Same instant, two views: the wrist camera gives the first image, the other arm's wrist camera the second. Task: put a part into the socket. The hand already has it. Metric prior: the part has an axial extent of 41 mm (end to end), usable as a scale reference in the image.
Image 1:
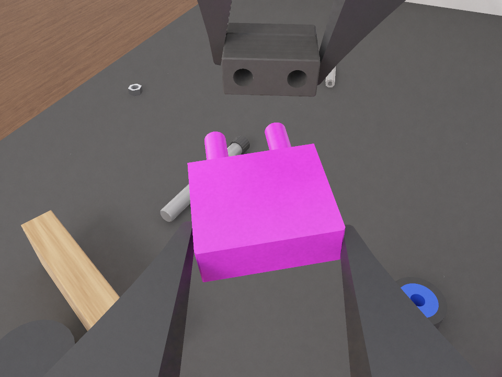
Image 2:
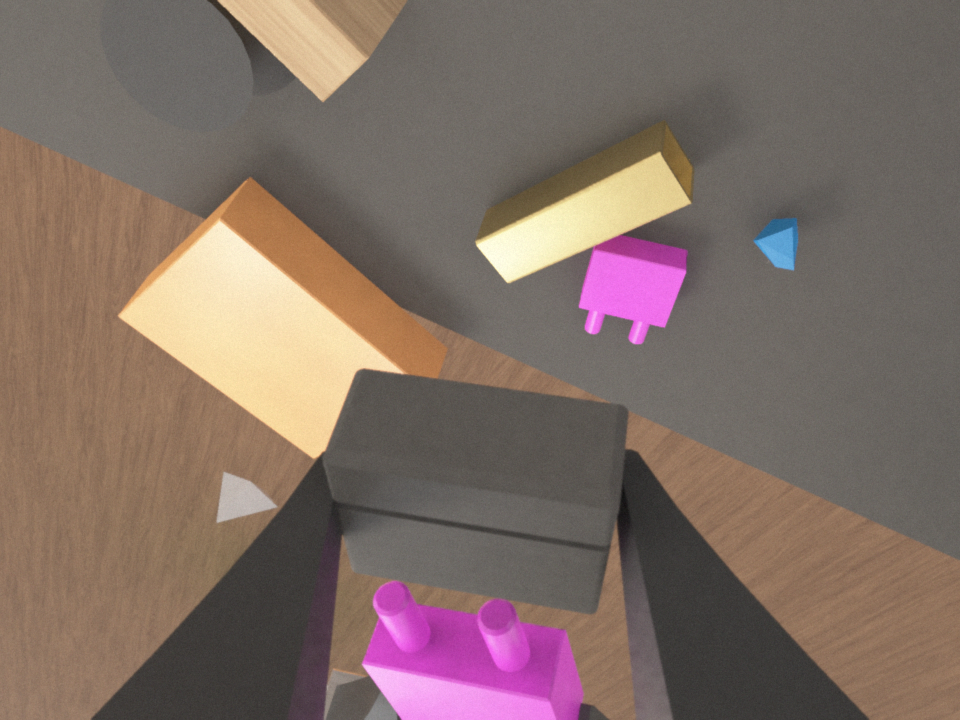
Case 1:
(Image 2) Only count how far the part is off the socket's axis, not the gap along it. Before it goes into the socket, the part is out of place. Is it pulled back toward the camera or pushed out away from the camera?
Pushed out

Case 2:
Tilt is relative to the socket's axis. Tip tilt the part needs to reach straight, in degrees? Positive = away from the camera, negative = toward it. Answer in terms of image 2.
-2°

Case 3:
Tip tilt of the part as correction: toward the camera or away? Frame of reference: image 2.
As correction, the tip should be tilted 2° toward the camera.

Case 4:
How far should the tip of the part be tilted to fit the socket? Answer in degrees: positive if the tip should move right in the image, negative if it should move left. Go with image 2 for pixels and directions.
+10°

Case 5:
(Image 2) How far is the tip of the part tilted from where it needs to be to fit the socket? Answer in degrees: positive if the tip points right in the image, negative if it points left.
-10°

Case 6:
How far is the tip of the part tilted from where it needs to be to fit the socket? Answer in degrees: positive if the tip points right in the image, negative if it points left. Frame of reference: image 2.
-10°

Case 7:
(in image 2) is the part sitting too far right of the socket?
no
